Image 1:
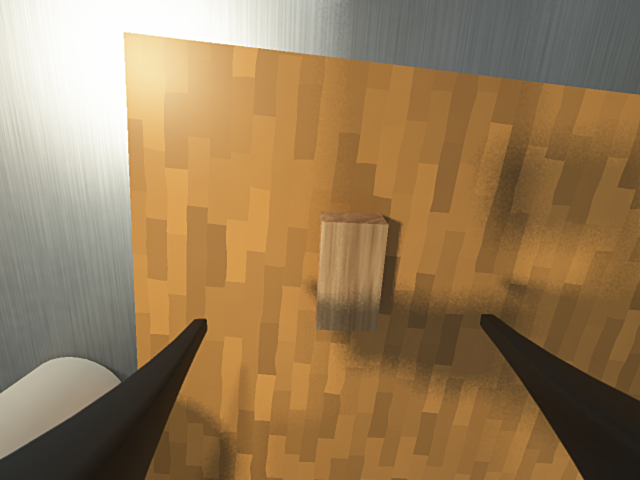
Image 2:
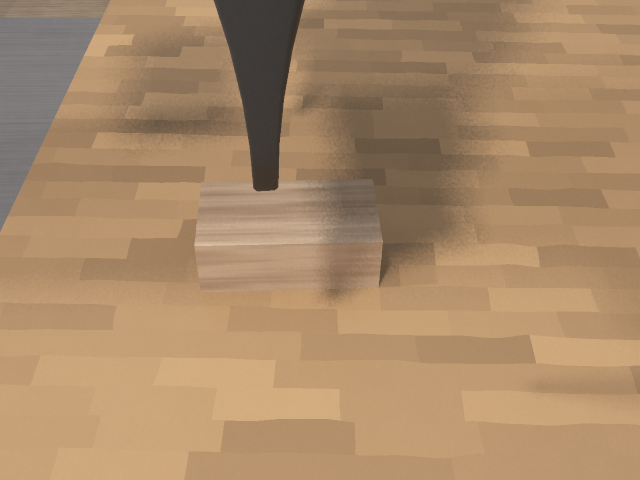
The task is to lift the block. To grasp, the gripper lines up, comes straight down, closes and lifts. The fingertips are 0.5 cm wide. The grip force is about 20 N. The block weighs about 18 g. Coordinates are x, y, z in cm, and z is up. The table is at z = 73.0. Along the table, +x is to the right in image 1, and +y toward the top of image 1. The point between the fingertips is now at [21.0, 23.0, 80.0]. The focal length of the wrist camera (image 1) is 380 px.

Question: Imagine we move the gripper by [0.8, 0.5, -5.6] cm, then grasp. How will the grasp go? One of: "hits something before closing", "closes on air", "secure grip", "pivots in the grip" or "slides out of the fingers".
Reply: secure grip
